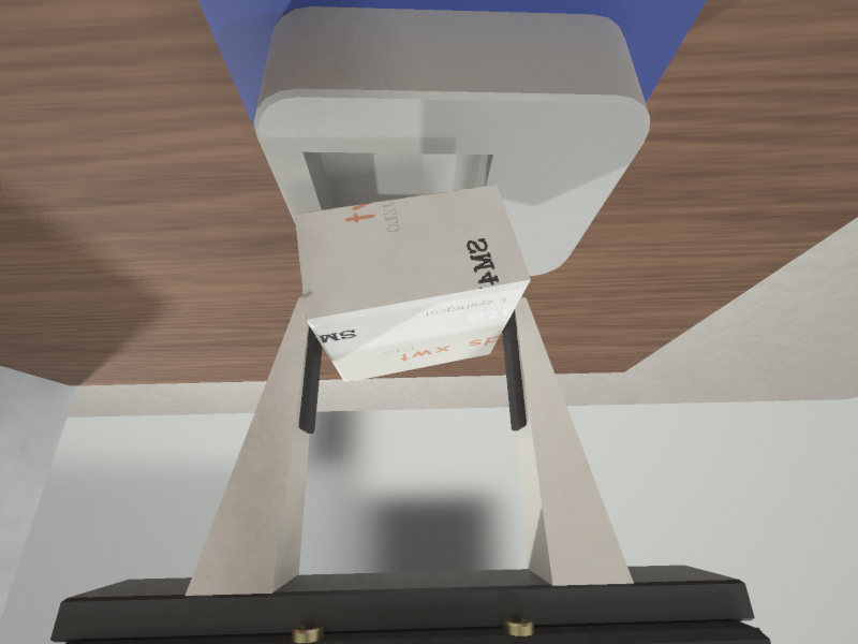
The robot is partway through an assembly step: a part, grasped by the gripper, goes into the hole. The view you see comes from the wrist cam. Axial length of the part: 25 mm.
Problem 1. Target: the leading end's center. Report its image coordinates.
(400, 251)

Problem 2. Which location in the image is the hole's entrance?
(401, 214)

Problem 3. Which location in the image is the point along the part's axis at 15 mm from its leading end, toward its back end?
(412, 305)

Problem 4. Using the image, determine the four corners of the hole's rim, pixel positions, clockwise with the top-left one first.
(302, 152), (493, 154), (469, 256), (336, 256)

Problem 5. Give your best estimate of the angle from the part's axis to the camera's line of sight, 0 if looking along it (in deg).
58

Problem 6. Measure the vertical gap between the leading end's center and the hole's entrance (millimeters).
18.1

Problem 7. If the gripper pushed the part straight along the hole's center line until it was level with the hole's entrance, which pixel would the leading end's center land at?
(401, 194)

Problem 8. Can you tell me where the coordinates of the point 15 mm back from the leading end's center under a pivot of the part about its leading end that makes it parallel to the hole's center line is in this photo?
(400, 306)

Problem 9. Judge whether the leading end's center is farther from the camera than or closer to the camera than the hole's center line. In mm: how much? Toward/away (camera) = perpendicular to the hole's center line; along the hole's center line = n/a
8.3 mm closer

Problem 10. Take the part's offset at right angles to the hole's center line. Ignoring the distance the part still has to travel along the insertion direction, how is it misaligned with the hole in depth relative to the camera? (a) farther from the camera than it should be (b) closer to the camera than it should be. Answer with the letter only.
b

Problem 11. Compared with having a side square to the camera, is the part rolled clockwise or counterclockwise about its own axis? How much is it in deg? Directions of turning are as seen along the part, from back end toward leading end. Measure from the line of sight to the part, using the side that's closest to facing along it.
5° clockwise

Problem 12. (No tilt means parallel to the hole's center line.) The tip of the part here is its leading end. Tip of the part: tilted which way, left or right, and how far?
11° to the left

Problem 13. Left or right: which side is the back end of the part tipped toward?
Right
